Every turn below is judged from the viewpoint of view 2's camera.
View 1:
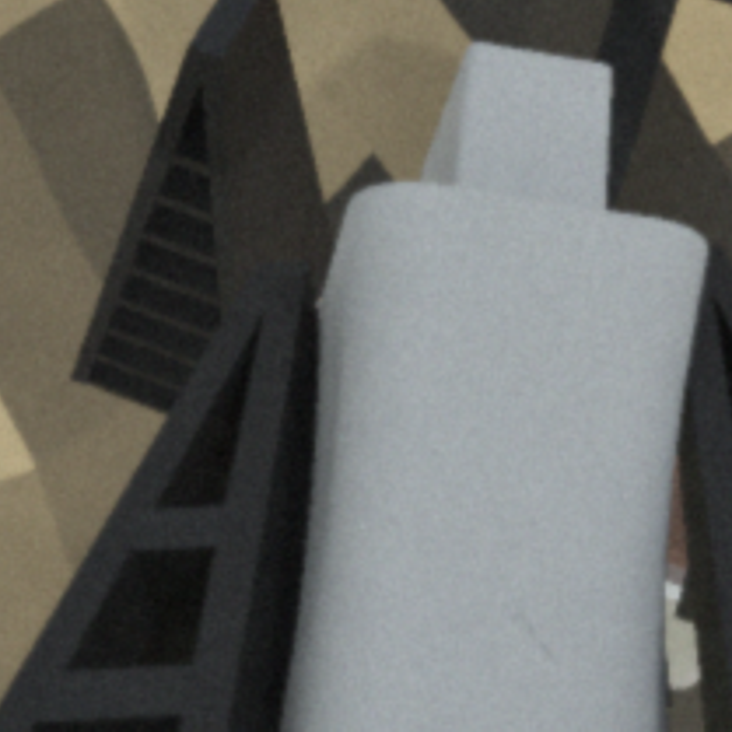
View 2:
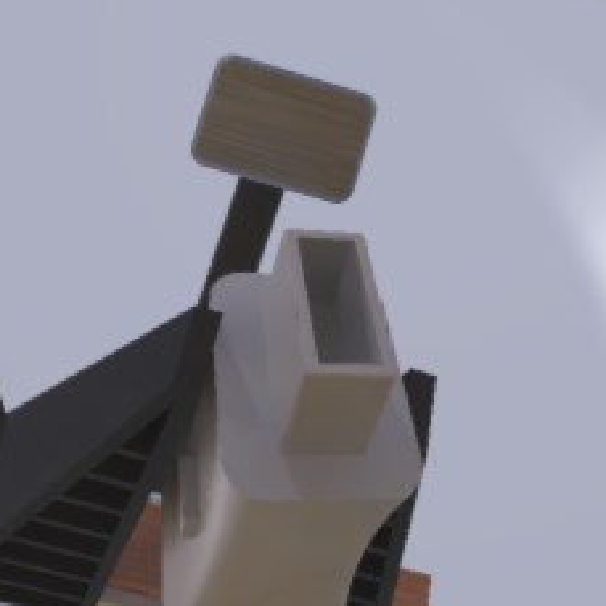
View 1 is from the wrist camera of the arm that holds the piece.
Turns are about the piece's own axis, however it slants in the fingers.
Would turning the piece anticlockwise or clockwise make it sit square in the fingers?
clockwise
